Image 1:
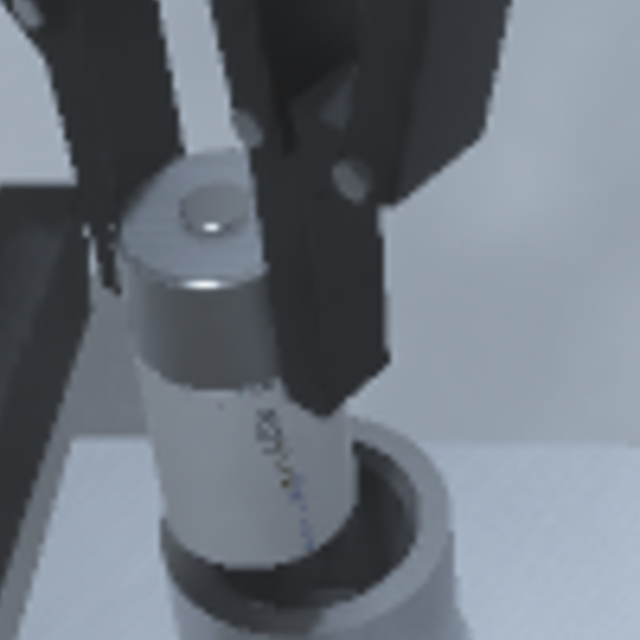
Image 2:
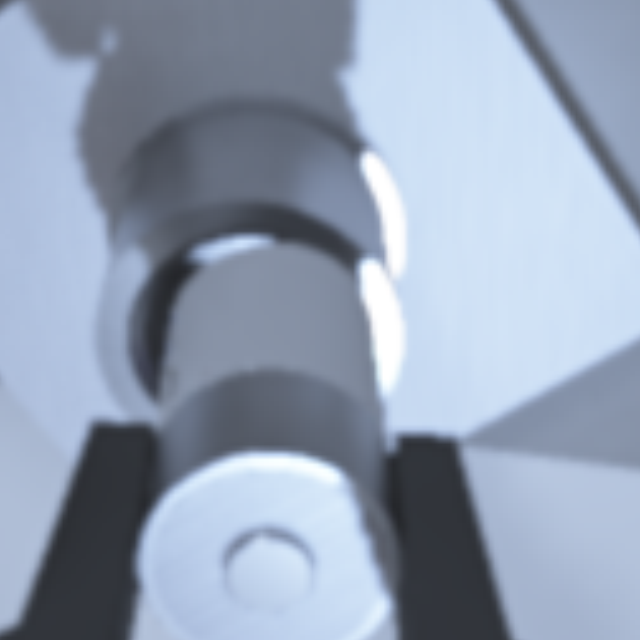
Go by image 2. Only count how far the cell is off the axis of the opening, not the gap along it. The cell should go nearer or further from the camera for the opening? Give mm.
Further, 4.4 mm.
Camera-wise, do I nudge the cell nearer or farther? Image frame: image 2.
farther
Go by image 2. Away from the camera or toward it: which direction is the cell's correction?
Away from the camera.
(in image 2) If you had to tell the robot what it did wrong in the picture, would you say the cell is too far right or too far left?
I'd say it's too far right.
